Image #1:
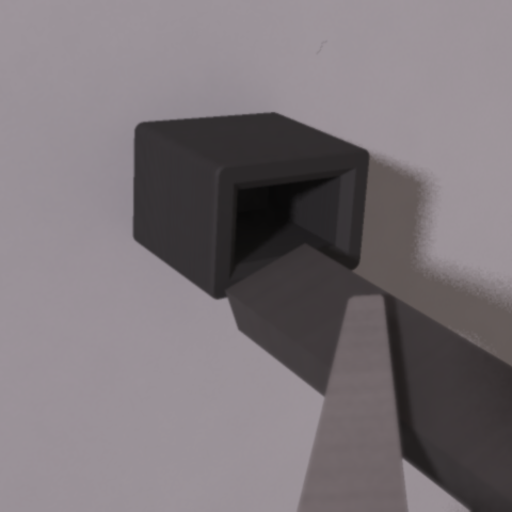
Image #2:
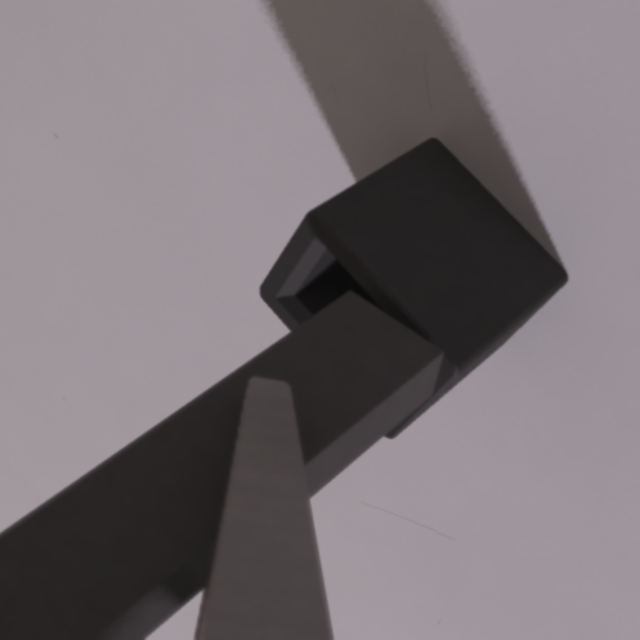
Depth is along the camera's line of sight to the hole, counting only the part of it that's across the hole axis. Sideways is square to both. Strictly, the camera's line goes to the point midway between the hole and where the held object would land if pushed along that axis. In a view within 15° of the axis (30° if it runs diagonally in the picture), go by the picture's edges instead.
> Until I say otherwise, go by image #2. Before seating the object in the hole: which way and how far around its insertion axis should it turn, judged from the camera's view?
clockwise 20°

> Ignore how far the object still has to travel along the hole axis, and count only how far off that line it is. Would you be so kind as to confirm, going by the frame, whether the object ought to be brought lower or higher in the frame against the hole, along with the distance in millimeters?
Higher, 4.6 mm

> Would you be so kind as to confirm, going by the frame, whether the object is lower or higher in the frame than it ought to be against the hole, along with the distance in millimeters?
Lower, 4.6 mm

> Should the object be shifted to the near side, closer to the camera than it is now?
No

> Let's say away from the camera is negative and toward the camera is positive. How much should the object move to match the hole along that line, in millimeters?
-9.4 mm
